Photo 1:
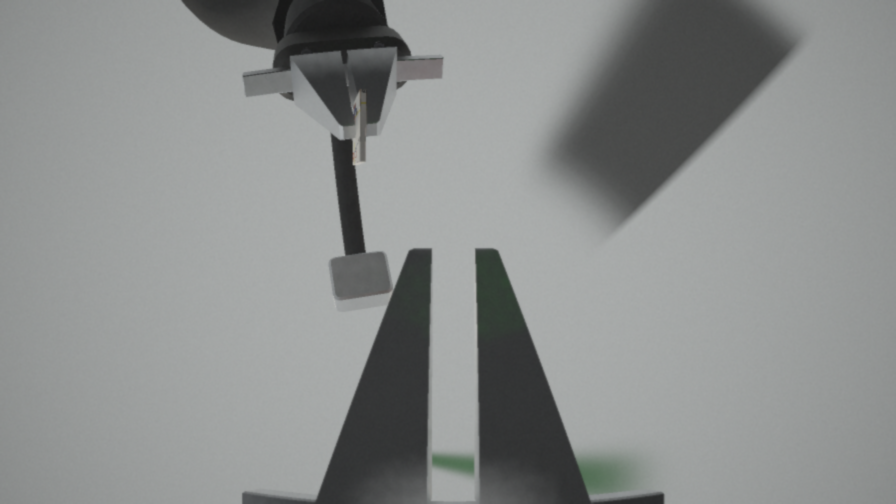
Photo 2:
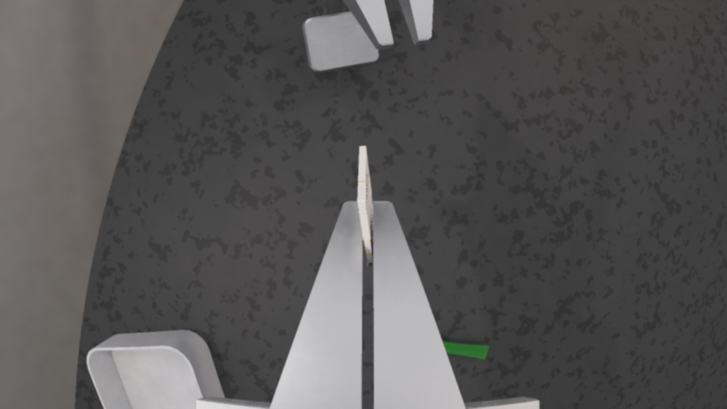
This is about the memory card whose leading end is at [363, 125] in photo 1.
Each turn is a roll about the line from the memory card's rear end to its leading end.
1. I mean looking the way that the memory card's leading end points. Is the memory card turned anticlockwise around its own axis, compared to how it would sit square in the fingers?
yes

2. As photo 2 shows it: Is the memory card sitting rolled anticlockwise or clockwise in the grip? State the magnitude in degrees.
anticlockwise, 6 degrees

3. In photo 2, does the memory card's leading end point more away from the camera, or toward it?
away
